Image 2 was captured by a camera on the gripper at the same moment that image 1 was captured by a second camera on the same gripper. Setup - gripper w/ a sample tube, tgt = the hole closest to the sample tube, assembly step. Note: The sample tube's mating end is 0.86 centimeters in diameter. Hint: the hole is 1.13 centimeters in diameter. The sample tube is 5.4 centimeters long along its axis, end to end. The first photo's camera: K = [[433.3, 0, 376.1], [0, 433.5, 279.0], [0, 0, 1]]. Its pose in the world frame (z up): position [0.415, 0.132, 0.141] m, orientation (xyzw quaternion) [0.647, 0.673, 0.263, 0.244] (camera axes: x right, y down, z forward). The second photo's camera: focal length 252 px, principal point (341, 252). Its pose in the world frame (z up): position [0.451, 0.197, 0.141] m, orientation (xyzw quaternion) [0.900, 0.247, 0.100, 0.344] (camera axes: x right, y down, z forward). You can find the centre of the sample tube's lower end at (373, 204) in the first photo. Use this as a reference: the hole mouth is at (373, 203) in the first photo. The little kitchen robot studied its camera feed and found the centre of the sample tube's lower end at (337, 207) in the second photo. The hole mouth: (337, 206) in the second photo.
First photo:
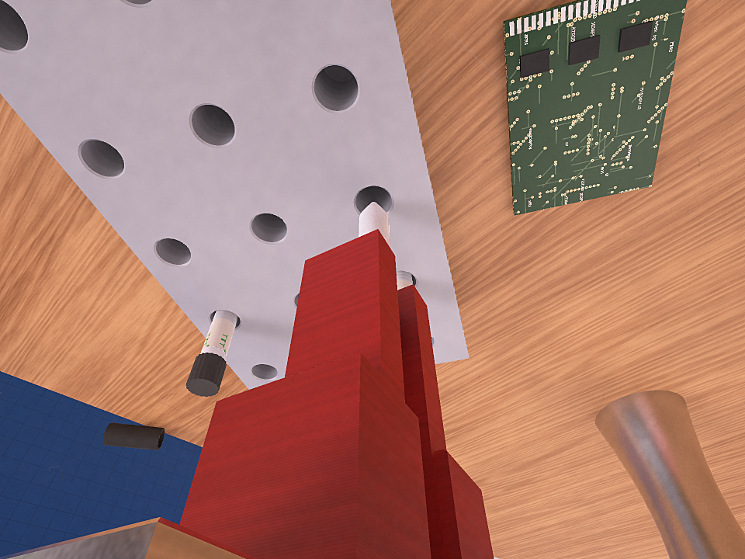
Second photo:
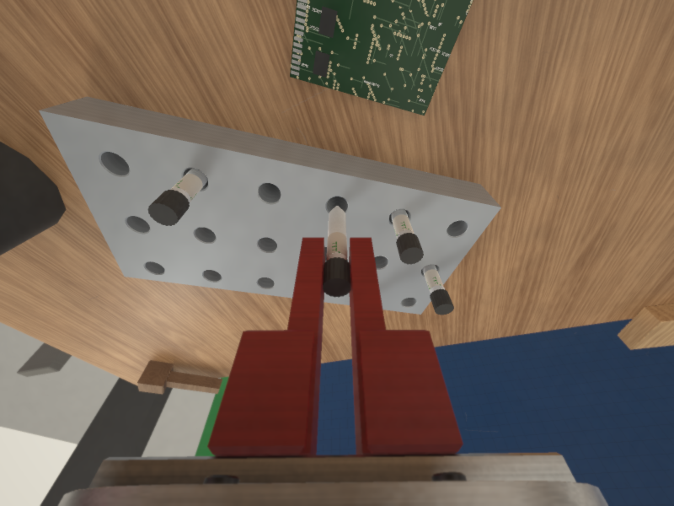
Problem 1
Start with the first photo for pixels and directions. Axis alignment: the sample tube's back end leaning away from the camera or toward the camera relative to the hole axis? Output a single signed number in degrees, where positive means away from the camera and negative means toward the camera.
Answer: 0
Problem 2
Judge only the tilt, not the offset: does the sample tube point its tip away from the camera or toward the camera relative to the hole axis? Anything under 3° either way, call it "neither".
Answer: neither
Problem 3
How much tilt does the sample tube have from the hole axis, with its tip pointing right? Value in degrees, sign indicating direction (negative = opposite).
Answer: 0
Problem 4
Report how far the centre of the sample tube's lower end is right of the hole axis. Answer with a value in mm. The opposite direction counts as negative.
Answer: 0.0
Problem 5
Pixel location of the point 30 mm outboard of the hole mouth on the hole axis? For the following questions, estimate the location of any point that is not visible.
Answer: (374, 266)
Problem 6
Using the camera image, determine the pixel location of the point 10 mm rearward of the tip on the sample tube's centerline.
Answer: (374, 223)
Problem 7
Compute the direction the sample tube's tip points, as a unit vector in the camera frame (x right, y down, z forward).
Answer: [-0.01, -0.67, 0.74]
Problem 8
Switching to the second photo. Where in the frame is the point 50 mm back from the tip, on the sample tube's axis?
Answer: (337, 279)
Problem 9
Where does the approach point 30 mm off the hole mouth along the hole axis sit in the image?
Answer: (337, 243)
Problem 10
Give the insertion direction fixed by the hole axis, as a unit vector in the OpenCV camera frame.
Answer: [-0.01, -0.67, 0.74]
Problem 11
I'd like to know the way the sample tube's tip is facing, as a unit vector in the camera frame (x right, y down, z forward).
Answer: [-0.01, -0.67, 0.74]
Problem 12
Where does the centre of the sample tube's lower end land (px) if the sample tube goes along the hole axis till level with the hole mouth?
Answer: (337, 206)
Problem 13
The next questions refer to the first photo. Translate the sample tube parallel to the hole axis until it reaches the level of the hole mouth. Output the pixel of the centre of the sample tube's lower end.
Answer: (373, 203)
